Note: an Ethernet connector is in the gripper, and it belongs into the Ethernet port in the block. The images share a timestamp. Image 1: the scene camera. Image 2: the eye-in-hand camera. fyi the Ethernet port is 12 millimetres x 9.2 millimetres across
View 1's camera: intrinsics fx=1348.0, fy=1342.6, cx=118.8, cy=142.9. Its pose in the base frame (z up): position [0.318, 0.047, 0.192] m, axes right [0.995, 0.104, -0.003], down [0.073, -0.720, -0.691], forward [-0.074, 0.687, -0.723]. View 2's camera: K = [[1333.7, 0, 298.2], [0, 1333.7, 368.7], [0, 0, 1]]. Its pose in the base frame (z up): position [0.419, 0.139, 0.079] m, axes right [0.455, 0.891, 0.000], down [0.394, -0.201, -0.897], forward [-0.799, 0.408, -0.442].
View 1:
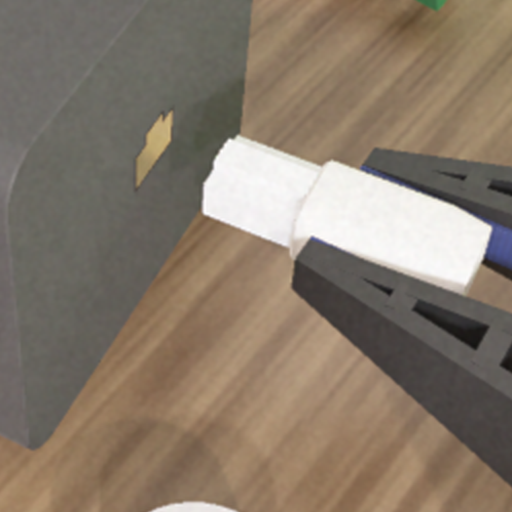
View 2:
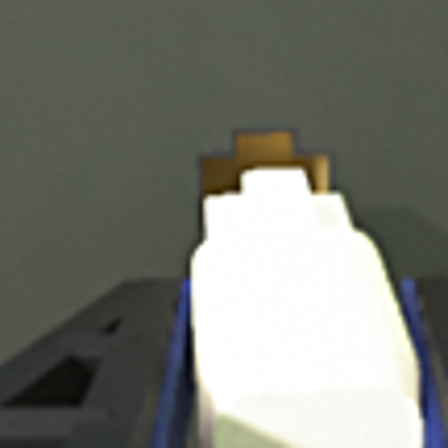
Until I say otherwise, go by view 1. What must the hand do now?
It's lined up and straight, so slide it straight in.
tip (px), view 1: (218, 173)
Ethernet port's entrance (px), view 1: (154, 149)
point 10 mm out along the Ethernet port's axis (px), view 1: (211, 170)
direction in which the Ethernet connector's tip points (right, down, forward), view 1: [-0.88, -0.34, 0.32]
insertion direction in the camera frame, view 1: [-0.88, -0.34, 0.33]
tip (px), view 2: (273, 230)
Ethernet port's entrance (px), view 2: (265, 190)
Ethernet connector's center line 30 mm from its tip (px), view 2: (302, 384)
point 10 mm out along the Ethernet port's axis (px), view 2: (272, 226)
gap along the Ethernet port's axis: 11.3 mm
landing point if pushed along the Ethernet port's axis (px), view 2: (265, 190)
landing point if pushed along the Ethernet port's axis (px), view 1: (154, 148)
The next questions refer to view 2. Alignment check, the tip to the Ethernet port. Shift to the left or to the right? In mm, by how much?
0.0 mm
